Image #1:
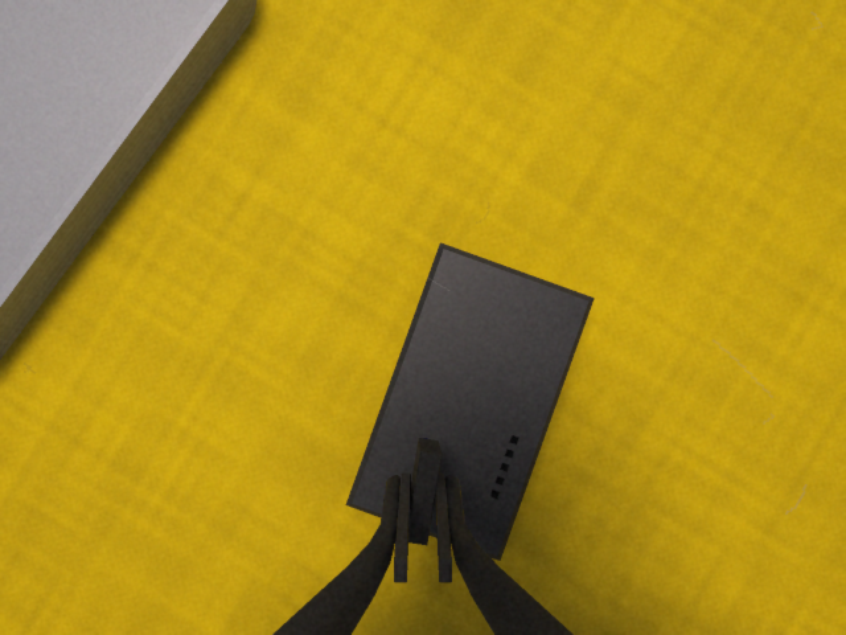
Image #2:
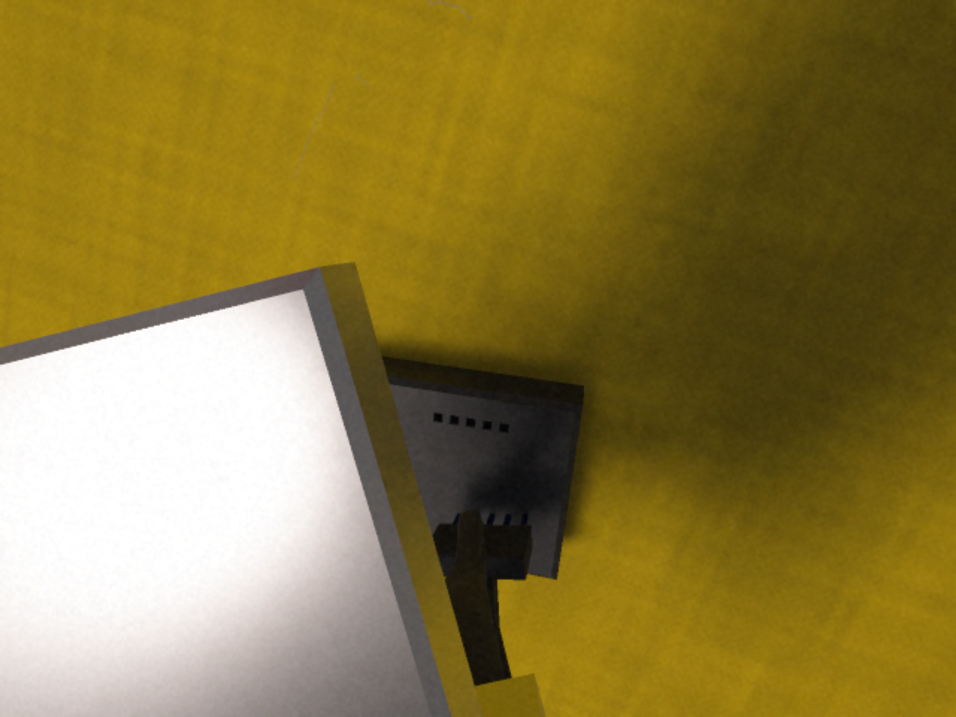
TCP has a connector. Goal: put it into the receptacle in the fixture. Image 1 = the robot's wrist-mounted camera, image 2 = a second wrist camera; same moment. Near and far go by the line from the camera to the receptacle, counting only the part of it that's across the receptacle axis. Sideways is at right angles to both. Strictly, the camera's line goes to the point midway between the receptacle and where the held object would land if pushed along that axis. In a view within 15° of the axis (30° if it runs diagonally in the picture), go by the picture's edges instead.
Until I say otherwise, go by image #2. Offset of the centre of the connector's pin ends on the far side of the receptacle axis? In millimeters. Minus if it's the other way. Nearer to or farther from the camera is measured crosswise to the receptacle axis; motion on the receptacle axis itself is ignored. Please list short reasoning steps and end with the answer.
Image #2: leading end at (492, 515), receptacle at (470, 422)
Image #1: leading end at (420, 468), receptacle at (504, 467)
Let g be the gap along the axis, d the offset away from image #2's camera, and s the offset to the right in image #2
s ≈ 12.0 mm
In image #2 it looks 14.3 mm out along the axis: 0.38 g + 0.92 d - 0.12 s = 14.3
In image #1 it looks -9.1 mm out along the axis: 0.3 g - 0.87 d + 0.4 s = -9.1
Solving: g = 1.5 mm, d = 16.5 mm
So: 16.5
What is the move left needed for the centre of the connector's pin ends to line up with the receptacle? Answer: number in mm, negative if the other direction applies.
12.0
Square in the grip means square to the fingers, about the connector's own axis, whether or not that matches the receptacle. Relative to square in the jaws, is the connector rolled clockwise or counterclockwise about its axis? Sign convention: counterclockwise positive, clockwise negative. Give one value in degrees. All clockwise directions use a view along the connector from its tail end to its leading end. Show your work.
Across its leading end, its midline runs from (457, 515) to (528, 516)
Square in the fingers, that would run from (458, 520) to (527, 510)
So it's rolled about 10° clockwise
So: -10
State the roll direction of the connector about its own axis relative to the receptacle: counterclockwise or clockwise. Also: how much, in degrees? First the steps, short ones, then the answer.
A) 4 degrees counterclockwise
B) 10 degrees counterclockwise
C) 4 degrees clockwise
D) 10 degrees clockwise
Across its leading end, its midline runs from (457, 515) to (528, 516)
Matched to the receptacle, that would run from (457, 509) to (527, 522)
So it's rolled about 10° counterclockwise
So: B
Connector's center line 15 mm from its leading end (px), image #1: (422, 489)
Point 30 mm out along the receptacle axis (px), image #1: (529, 512)
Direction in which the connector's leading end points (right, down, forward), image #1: [-0.04, 0.00, 1.00]
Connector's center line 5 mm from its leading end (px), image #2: (488, 526)
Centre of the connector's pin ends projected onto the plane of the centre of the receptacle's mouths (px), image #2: (493, 512)
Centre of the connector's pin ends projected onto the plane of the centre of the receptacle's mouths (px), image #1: (420, 467)
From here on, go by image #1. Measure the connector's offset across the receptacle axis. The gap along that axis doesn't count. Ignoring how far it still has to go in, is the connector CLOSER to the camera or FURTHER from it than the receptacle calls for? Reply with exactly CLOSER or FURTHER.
CLOSER
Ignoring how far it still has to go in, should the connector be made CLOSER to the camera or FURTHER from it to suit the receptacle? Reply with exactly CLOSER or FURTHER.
FURTHER
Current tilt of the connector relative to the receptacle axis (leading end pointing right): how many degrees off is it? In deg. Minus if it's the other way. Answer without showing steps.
-2
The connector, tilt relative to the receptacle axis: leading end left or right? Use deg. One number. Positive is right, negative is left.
-2
